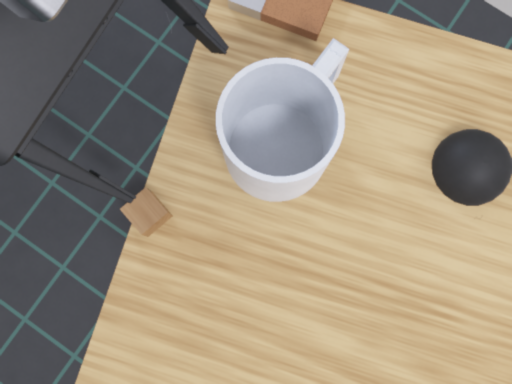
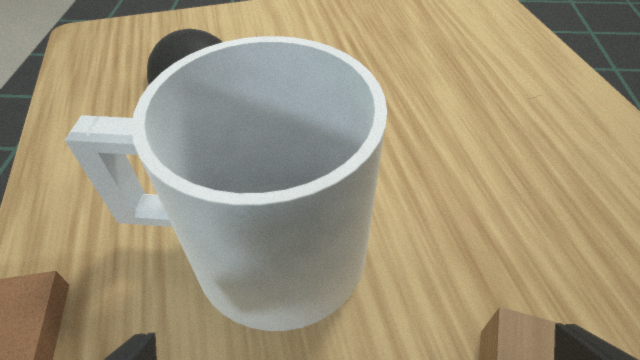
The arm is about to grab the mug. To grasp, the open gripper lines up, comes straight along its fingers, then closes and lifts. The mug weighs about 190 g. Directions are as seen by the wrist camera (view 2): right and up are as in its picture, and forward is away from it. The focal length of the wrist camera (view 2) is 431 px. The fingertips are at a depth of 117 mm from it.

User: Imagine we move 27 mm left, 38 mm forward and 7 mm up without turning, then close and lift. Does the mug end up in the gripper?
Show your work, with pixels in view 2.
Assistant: Open fingertips: [122, 297] and [422, 290]
Their height above the table: 20 mm
Way in: clear.
The fingers overlap it by 16 mm from their tips.
They meet a corner or a slope.
That's too steep for friction to hold.
Answer: No

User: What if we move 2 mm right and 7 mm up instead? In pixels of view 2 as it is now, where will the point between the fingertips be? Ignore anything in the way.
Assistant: [362, 328]
